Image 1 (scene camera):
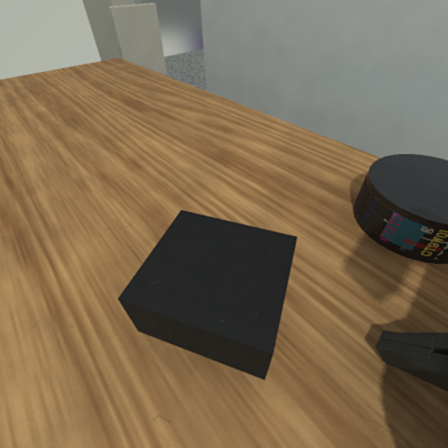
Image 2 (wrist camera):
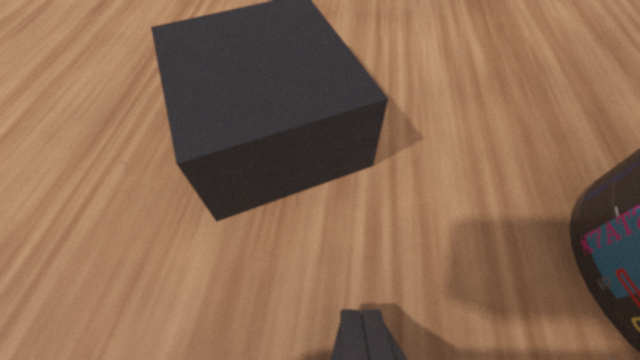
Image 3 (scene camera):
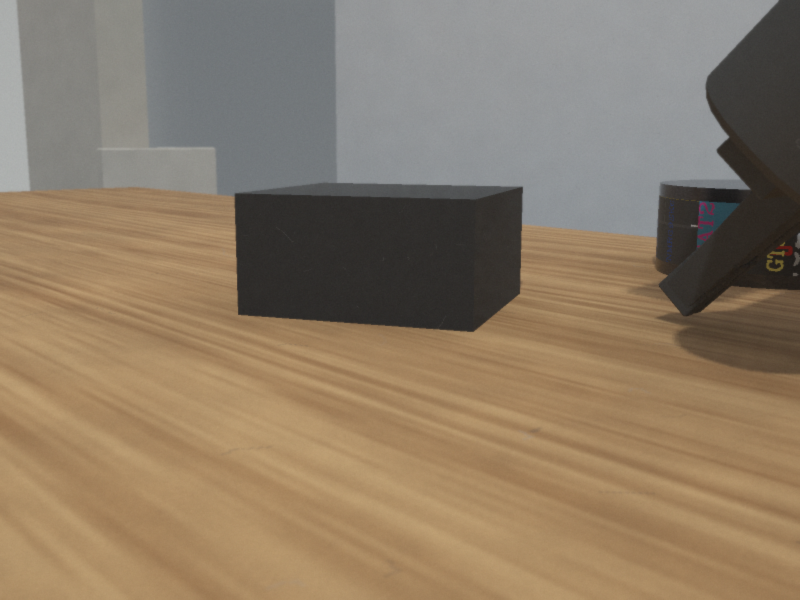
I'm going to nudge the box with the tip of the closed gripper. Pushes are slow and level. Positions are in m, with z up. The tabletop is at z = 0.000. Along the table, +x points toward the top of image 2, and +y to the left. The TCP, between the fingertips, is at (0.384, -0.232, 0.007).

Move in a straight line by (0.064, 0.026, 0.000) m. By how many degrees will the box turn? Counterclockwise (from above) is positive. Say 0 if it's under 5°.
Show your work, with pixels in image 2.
The push goes from (359, 327) to (283, 152).
In image 2, it goes mostly up.
The center of mass is at (264, 98). Projected to the push's height, it's at (269, 118).
The push's line passes through the center of mass.
Pushing up, through the center of mass, slides it with almost no turn.
Answer: 0
